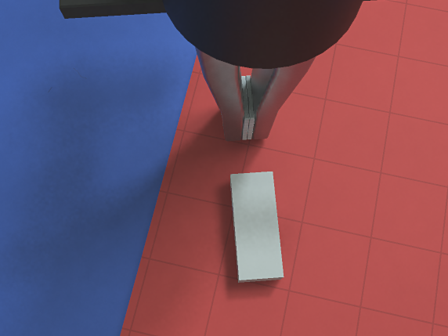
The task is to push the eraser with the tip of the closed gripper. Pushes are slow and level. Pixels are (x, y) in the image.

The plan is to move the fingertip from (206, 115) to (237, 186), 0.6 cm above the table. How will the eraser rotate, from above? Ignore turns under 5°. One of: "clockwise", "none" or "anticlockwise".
none
